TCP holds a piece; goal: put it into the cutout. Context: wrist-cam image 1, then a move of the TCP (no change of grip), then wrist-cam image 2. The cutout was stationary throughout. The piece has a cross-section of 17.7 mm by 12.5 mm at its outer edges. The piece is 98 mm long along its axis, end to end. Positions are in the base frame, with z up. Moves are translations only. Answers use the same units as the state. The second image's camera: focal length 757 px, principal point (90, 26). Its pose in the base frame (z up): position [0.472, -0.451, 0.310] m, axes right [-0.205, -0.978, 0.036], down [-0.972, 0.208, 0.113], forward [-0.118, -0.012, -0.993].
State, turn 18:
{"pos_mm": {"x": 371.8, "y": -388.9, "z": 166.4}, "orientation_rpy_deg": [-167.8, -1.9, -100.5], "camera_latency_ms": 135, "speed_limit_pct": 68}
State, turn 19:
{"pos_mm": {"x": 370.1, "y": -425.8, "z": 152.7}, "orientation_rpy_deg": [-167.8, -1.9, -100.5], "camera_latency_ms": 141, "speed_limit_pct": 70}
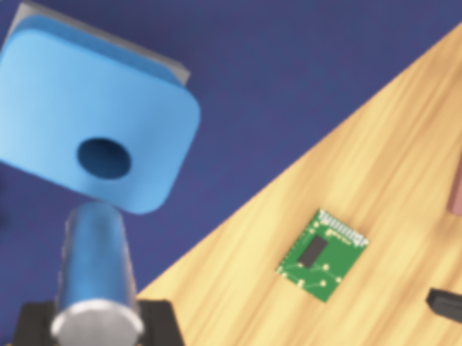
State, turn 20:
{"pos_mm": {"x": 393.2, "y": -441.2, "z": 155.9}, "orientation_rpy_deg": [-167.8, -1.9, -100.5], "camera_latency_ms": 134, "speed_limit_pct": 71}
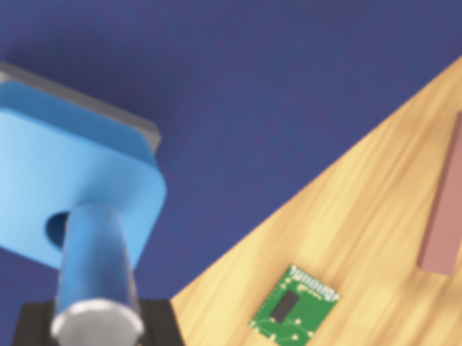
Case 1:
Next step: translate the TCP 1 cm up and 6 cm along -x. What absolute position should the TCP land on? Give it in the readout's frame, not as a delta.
{"x": 333.2, "y": -441.2, "z": 165.9}
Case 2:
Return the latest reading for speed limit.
71%
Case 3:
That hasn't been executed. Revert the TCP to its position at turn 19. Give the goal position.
{"x": 370.1, "y": -425.8, "z": 152.7}
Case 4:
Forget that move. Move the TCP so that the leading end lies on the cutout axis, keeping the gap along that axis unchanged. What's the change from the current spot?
{"x": -4.9, "y": 8.3, "z": 0.0}
